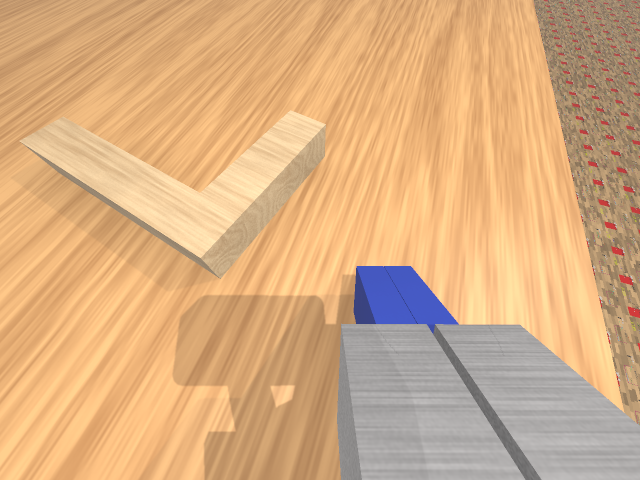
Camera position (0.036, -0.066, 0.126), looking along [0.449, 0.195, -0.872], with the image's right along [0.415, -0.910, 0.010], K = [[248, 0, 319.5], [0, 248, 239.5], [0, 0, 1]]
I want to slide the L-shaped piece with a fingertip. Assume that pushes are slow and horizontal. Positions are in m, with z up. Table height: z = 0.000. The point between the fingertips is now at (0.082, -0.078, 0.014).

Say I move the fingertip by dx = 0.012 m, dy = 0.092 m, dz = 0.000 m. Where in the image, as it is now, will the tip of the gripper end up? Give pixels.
(230, 203)

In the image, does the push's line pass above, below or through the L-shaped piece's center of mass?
Through it

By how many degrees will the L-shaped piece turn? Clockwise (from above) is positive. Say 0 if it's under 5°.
0
